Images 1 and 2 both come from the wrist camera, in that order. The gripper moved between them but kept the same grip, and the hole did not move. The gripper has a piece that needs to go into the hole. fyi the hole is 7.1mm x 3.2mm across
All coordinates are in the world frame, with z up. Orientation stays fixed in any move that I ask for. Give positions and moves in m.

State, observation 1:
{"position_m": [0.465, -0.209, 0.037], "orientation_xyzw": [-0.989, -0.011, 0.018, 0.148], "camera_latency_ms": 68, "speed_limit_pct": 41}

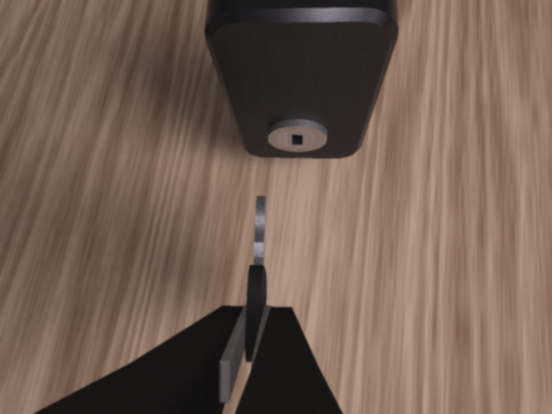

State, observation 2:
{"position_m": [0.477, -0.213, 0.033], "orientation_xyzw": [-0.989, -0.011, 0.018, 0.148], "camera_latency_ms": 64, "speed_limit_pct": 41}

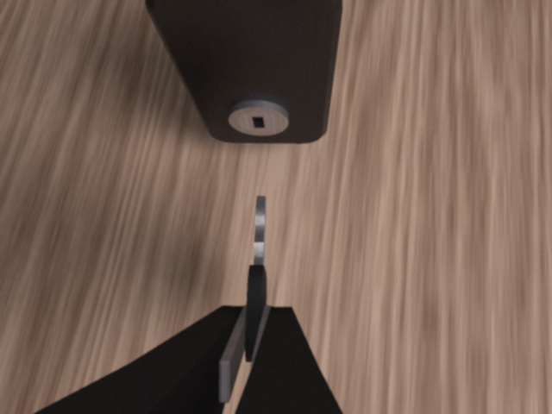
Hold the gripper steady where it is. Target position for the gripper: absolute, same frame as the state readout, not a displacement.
[0.477, -0.213, 0.033]
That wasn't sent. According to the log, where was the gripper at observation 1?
[0.465, -0.209, 0.037]
